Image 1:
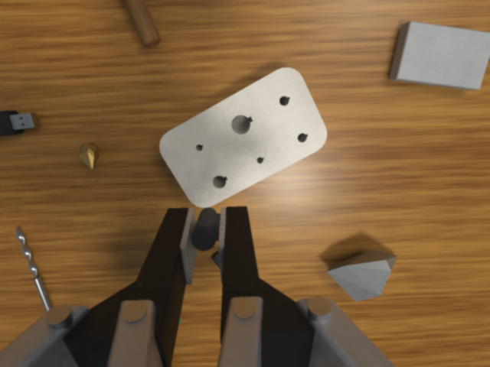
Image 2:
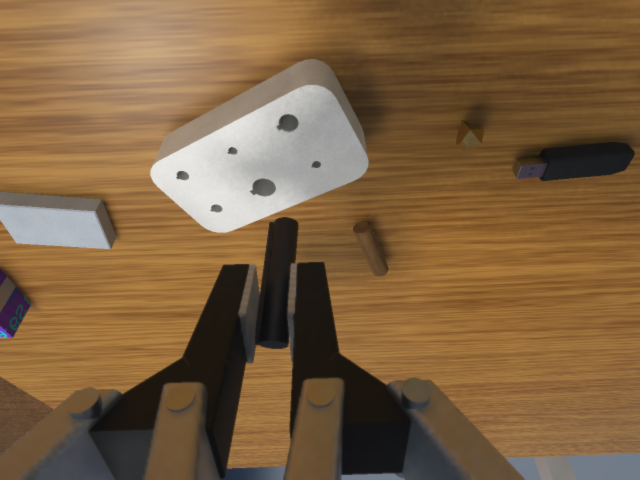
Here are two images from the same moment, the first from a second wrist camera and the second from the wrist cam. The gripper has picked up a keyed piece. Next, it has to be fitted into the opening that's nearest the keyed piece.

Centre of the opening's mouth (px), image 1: (219, 182)
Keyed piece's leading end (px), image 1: (208, 216)
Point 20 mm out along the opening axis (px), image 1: (216, 192)
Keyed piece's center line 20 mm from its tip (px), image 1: (206, 227)
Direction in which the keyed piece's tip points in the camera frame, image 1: [-0.08, -0.08, 0.99]
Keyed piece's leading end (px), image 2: (286, 224)
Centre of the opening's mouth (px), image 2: (288, 123)
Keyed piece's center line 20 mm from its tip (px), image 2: (279, 289)
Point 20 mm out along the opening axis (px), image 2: (286, 155)
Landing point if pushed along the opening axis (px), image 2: (291, 122)
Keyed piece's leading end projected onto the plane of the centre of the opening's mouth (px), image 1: (217, 182)
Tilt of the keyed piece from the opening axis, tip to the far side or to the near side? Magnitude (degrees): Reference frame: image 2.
11° to the near side
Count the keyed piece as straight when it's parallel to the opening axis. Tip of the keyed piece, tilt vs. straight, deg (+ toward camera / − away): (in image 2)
11°
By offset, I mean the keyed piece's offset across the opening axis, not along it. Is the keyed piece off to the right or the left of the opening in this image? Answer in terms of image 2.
The right
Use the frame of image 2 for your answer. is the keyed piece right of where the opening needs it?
yes
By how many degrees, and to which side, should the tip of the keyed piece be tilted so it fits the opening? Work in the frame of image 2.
3° to the left
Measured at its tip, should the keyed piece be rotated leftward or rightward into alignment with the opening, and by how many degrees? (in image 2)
Leftward, 3°
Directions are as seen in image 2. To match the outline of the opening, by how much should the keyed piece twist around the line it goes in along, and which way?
Anticlockwise, 27°.
